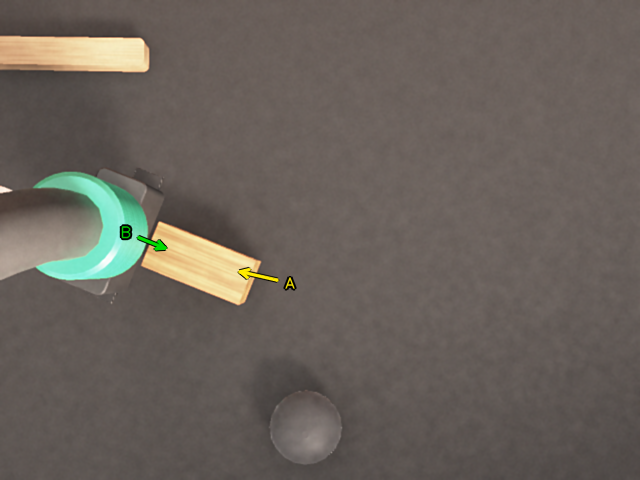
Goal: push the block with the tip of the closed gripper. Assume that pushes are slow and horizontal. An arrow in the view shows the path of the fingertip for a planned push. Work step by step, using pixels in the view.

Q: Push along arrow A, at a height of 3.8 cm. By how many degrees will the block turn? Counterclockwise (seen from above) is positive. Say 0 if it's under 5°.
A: Center of mass: (203, 263)
Path: (277, 280) to (240, 271)
The line of the push goes through the center of mass.
That leaves almost no lever to turn it.
Answer: 0
